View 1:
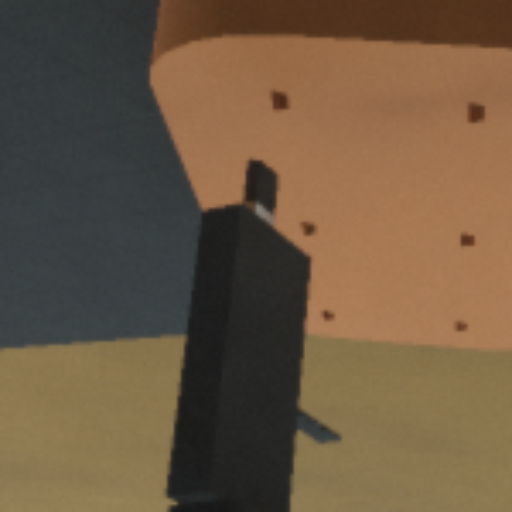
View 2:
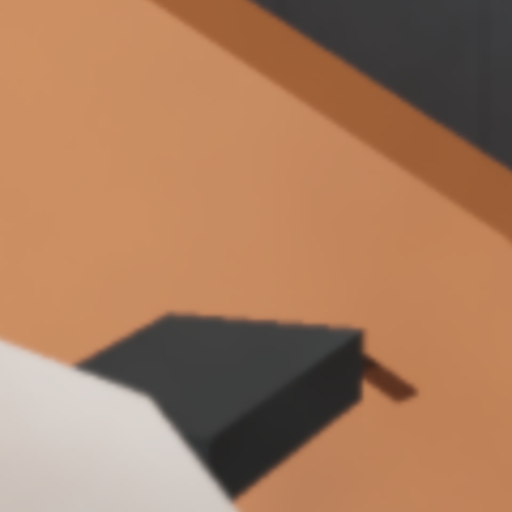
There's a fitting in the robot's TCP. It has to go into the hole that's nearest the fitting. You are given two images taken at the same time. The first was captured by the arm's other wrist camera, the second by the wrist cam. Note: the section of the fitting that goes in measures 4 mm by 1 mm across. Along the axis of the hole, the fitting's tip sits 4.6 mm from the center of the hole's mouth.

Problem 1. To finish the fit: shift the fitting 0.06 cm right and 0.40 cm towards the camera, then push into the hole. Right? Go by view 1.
Not yet. Tilt the fitting's tail end 9 degrees away from the camera, pivoting on its leading end. Turn it 28 degrees clockwise, as seen from its tail end. Then make that move, and guide it straight in.

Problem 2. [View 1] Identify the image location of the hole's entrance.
(280, 100)

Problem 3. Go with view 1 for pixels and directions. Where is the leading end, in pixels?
(265, 168)

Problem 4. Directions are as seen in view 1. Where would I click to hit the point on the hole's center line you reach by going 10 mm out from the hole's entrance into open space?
(267, 217)

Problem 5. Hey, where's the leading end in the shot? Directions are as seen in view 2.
(300, 331)

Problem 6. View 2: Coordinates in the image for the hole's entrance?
(381, 378)

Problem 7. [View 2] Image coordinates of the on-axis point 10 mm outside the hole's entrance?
(305, 401)

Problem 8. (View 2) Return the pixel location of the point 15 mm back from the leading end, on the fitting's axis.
(205, 394)

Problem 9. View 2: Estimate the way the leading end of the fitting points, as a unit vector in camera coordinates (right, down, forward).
[0.39, -0.26, 0.88]

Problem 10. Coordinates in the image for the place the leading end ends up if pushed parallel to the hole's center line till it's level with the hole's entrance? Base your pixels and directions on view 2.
(335, 323)

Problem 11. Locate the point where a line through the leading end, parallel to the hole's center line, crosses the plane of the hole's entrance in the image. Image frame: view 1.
(271, 117)
